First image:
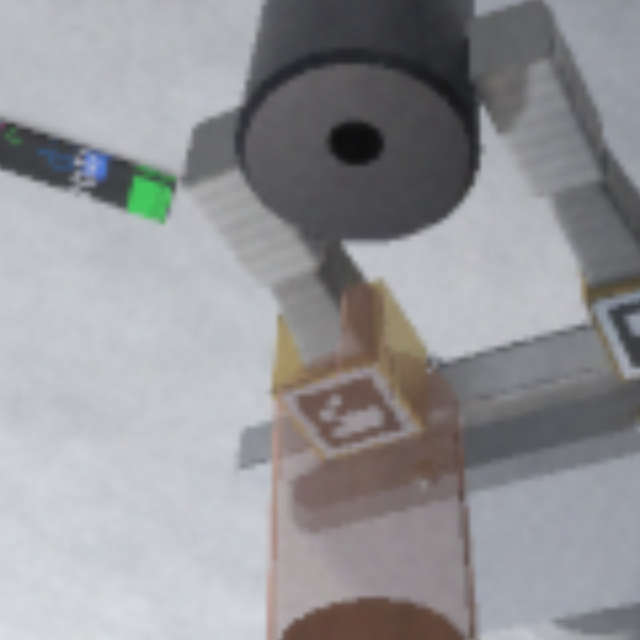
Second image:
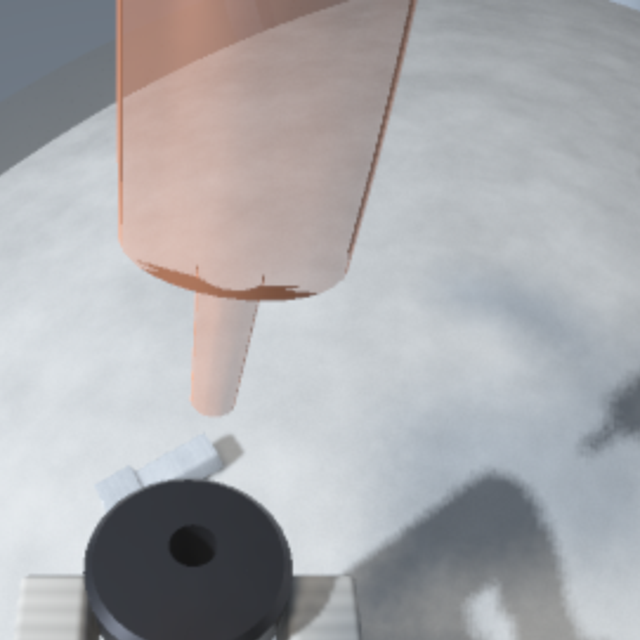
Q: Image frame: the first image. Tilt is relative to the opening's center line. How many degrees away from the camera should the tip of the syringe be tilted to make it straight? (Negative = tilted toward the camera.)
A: -2.3°
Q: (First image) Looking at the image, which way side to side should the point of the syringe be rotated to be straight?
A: Right
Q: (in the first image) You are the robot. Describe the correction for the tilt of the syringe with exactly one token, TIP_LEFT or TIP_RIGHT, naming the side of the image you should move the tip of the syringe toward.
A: TIP_RIGHT
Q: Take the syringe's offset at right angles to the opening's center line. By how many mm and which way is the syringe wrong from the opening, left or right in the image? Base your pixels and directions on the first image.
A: 2.0 mm right
